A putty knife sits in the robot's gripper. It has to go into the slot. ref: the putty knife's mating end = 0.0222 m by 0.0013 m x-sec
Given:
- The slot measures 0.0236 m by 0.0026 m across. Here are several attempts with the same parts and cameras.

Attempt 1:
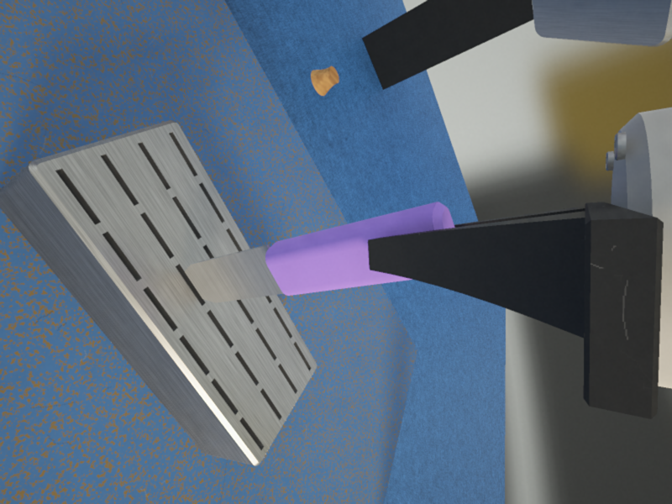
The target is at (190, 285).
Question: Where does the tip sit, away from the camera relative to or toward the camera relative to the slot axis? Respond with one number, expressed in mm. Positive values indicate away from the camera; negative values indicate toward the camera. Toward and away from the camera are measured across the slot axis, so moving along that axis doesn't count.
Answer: 0.2

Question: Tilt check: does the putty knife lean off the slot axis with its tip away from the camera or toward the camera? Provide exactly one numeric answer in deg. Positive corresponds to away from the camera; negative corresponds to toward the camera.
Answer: 0

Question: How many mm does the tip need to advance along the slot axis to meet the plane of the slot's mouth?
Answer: 2.3 mm

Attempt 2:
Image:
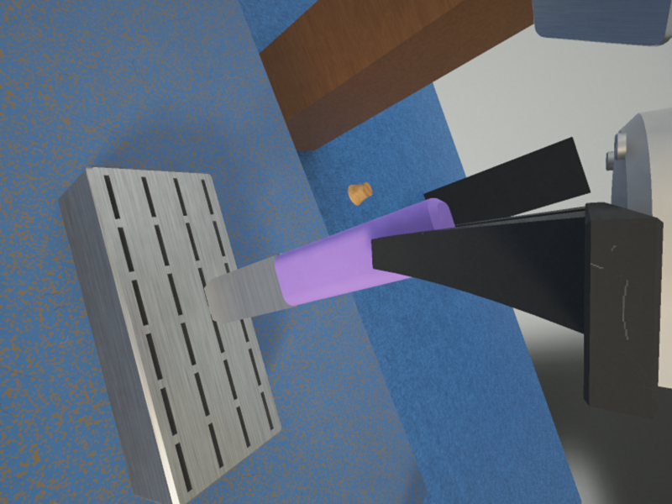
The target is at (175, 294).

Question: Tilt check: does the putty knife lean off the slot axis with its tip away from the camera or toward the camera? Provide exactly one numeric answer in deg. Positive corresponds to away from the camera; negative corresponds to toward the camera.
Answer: 0

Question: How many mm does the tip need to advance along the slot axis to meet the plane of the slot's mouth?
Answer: 28.4 mm

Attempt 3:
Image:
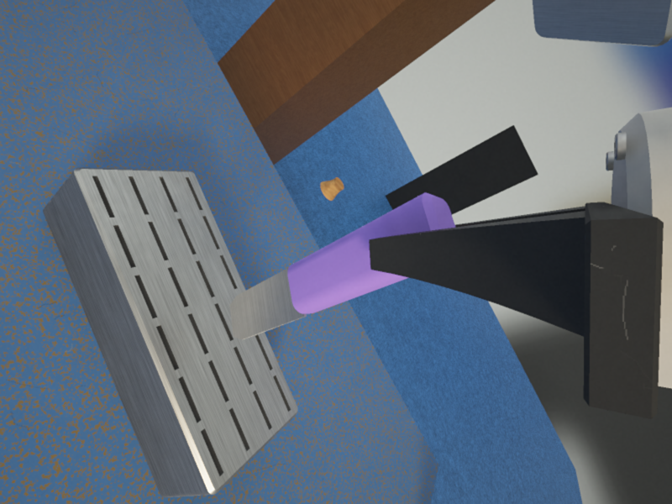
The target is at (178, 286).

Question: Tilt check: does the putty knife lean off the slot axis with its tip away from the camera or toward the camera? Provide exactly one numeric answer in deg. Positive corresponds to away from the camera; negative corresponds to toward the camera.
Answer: 9

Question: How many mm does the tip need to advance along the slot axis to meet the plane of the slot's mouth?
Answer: 25.4 mm

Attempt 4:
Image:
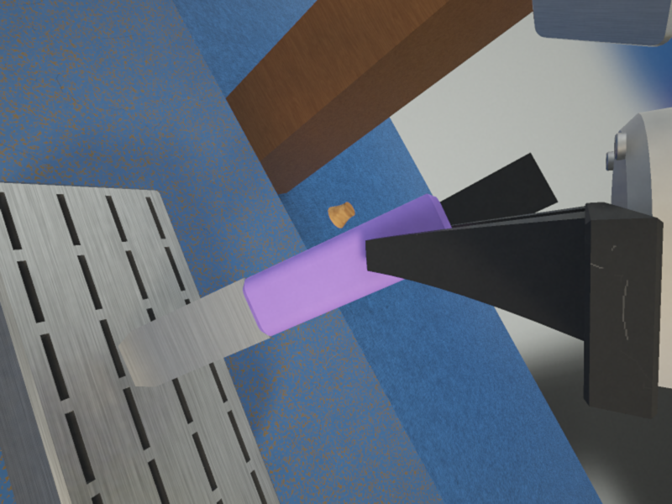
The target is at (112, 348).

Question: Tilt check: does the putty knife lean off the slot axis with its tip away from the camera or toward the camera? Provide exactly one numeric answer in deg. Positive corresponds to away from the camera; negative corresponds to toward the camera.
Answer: -19

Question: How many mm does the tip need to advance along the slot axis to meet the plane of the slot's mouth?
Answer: 6.5 mm

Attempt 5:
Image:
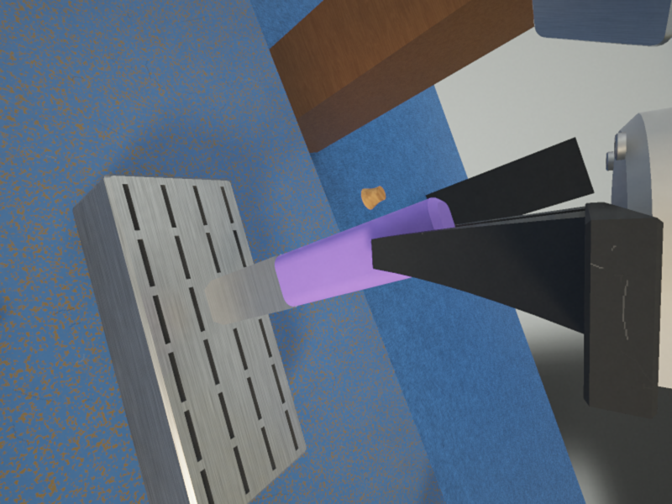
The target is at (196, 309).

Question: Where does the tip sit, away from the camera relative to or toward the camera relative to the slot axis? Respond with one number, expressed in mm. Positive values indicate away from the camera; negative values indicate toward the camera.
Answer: 0.0

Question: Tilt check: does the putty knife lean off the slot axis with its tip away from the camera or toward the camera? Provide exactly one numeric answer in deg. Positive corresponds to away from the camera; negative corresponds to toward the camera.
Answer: 0

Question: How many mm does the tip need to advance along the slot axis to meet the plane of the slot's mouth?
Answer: 11.3 mm

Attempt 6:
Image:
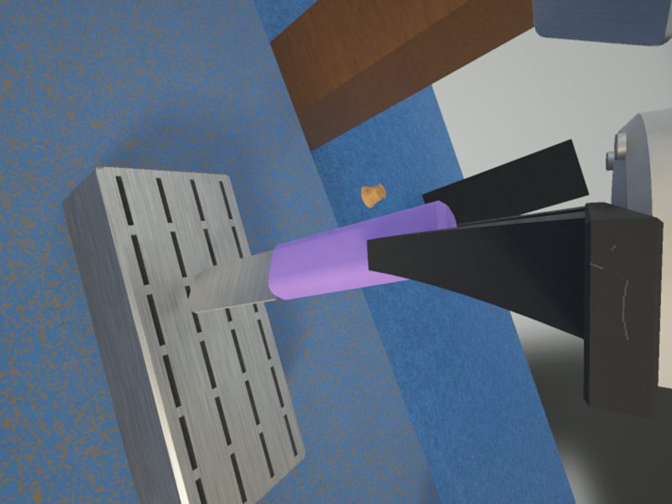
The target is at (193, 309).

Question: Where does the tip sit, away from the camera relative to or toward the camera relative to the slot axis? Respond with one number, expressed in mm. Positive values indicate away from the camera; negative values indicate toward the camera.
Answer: -1.6

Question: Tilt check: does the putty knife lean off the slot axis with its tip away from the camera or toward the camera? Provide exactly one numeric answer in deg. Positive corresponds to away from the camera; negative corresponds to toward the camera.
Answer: -3

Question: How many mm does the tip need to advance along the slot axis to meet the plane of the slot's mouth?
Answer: 4.8 mm

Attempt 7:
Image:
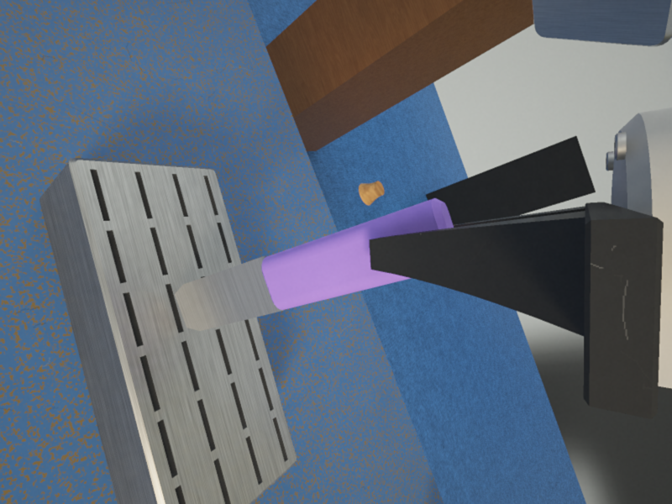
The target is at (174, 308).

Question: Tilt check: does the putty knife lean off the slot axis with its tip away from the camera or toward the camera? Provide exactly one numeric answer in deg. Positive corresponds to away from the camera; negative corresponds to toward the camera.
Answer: -8

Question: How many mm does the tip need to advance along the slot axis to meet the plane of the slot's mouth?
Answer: 5.0 mm

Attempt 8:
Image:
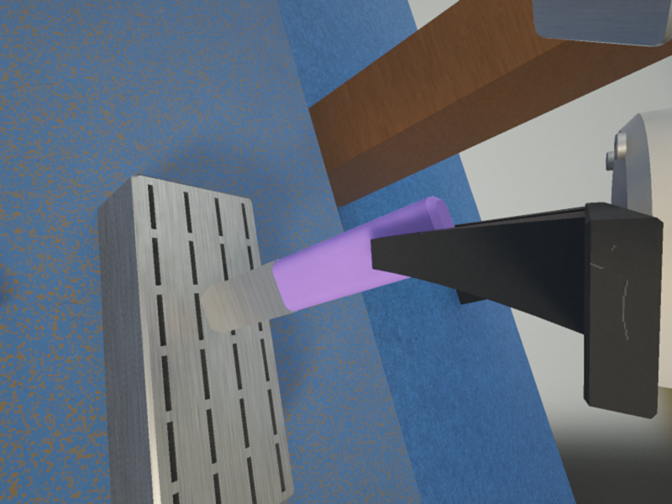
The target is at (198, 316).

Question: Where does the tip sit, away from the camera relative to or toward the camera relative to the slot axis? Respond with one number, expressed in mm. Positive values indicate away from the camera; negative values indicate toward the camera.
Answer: 0.0

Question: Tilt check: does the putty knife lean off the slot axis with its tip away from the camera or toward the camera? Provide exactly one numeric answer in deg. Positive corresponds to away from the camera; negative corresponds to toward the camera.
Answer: -1

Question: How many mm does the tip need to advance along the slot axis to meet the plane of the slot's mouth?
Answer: 6.7 mm
